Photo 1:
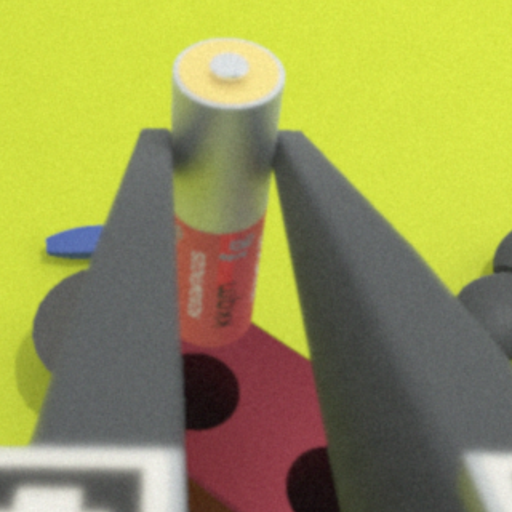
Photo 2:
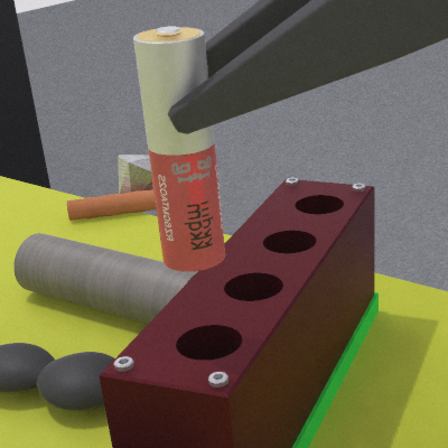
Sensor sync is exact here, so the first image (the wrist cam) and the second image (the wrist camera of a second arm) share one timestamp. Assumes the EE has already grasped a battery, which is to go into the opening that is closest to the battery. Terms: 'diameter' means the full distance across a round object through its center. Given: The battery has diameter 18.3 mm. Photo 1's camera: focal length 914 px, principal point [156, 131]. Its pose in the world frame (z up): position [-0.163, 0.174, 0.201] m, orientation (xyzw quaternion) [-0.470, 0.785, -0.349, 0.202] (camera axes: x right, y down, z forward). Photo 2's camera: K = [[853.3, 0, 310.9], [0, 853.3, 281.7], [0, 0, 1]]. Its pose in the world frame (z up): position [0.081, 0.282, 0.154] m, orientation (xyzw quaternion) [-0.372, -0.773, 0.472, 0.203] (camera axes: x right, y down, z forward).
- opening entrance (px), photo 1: [195, 390]
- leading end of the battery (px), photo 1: [208, 311]
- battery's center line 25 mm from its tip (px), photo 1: [215, 232]
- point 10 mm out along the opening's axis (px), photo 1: [197, 365]
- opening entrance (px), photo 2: [209, 342]
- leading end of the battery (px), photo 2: [194, 258]
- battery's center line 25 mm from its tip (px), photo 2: [185, 178]
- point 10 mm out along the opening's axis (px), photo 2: [206, 314]
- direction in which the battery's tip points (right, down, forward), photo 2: [0.04, 0.88, 0.47]
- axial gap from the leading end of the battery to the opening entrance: 28.5 mm
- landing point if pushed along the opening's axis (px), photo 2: [203, 340]
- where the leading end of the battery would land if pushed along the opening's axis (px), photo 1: [202, 385]
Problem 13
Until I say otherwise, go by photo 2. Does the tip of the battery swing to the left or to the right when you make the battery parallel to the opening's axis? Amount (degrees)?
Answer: 0°
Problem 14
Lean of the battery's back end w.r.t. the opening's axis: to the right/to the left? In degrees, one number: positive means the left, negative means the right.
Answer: 0
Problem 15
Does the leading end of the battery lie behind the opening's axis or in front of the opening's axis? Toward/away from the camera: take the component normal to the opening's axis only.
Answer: behind
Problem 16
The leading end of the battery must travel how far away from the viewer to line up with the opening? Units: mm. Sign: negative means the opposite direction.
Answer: -1.3
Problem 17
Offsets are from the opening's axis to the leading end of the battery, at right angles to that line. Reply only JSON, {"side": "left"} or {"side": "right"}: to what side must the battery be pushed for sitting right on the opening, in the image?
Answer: {"side": "right"}
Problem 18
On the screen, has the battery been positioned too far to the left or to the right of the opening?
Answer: It has been positioned too far to the left.
